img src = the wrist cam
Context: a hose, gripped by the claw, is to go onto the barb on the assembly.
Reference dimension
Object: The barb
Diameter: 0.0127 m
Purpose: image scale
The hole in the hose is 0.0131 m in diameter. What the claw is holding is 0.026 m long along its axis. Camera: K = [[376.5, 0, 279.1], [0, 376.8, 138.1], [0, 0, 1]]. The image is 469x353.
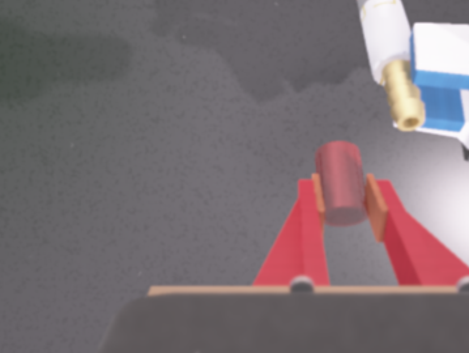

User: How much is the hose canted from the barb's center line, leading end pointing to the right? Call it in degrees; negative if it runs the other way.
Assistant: 0
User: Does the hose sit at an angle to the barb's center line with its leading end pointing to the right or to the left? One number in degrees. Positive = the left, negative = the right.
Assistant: 0
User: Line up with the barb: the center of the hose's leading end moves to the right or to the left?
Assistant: Right
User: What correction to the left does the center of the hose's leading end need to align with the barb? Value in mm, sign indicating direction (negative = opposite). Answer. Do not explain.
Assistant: -28.3
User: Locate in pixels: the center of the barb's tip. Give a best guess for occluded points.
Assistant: [410, 122]
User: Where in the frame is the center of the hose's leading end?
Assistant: [337, 153]
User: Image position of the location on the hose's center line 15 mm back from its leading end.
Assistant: [341, 189]
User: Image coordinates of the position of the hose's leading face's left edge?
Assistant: [315, 157]
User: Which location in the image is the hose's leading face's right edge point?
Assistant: [359, 149]
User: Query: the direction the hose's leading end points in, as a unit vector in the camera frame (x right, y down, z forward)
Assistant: [0.00, -0.81, 0.59]
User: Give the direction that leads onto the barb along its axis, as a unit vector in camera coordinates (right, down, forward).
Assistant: [0.00, -0.81, 0.59]
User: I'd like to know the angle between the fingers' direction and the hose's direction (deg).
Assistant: 28°
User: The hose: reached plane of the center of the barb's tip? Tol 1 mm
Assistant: No
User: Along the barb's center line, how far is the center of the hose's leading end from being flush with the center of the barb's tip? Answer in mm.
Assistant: 9.5 mm
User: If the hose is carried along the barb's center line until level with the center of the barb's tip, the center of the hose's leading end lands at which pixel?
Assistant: [334, 133]
